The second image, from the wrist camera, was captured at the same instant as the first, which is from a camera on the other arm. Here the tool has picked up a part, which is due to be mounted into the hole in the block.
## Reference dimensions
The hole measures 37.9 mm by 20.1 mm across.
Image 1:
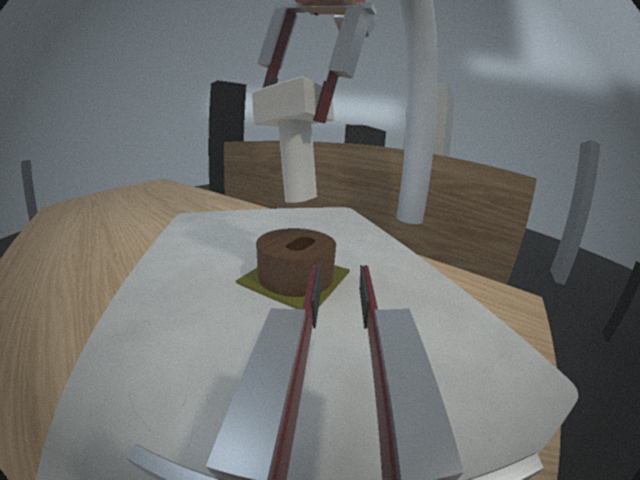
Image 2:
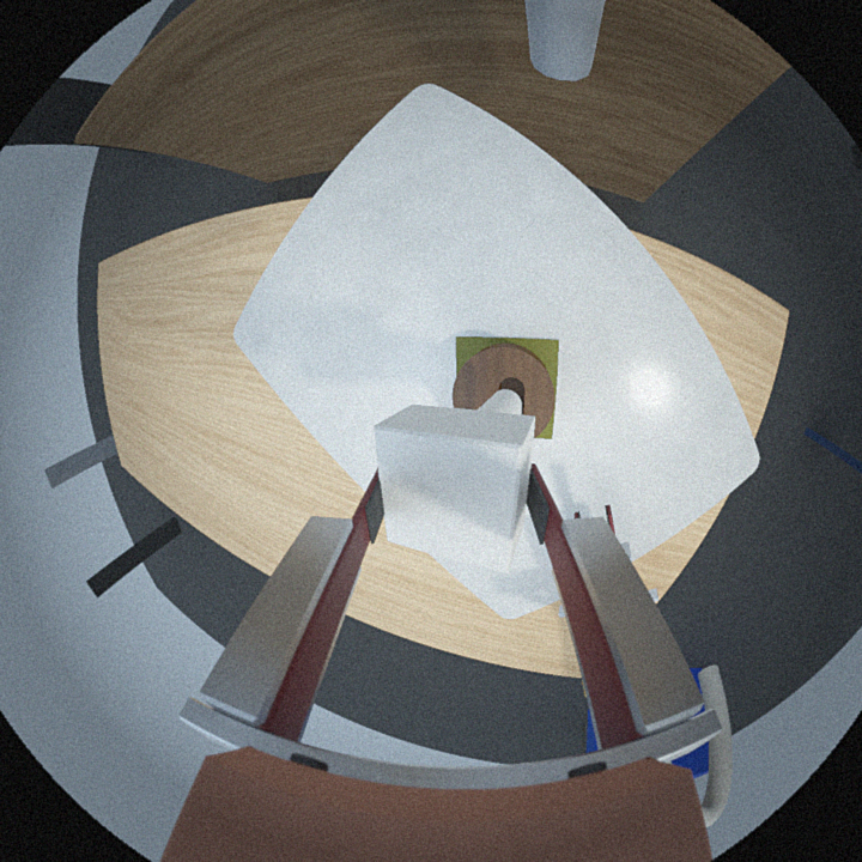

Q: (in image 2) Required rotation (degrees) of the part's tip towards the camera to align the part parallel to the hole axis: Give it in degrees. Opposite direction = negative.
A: -1
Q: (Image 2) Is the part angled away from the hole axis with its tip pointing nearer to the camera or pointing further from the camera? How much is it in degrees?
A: nearer, 1°
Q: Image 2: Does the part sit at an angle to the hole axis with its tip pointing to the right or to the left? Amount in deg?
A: right, 8°
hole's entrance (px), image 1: (301, 243)
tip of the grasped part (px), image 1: (301, 198)
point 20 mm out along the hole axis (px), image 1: (301, 223)
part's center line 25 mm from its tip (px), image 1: (299, 171)
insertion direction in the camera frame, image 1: [-0.06, 0.92, 0.38]
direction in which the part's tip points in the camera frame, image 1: [0.07, 0.95, 0.31]
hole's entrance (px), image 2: (511, 401)
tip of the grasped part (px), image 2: (505, 418)
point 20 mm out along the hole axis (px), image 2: (509, 408)
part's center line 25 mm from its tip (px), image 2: (496, 431)
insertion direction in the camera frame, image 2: [0.28, -0.34, 0.90]
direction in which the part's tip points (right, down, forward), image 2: [0.42, -0.33, 0.85]
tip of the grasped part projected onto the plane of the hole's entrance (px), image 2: (509, 400)
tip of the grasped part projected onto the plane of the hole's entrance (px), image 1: (300, 242)
